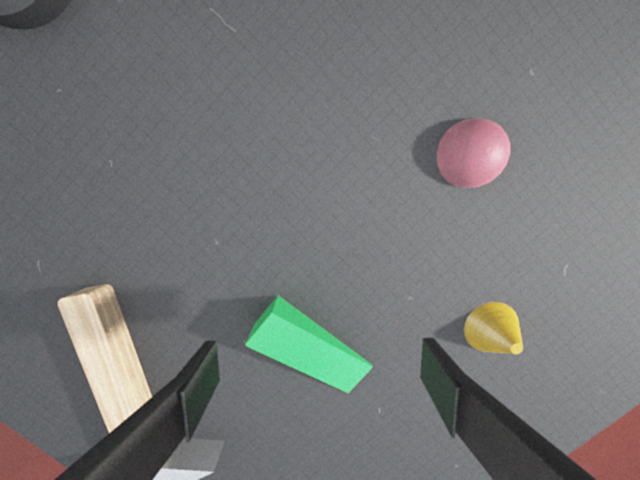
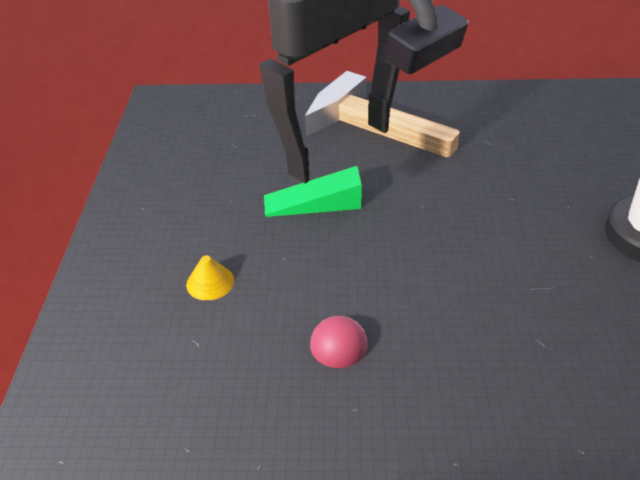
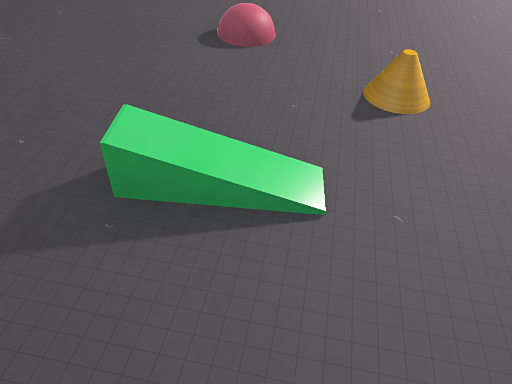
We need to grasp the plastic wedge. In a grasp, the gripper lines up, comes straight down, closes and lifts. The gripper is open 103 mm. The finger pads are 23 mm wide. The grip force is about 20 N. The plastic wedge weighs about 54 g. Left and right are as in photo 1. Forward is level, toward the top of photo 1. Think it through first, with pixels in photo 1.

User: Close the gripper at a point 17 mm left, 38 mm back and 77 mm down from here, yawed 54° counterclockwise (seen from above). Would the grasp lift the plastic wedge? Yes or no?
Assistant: Open fingertips: [262, 391] and [336, 294]
Their height above the table: 17 mm
Way in: clear.
The fingers overlap it by 9 mm from their tips.
Width at the pads: 33 mm
Once gripped, the pads press on it head-on.
Weight: about 54 g
Center of mass: [300, 342], 3 mm horizontally from the middle of where it's gripped
The pads can hold that.
Answer: Yes
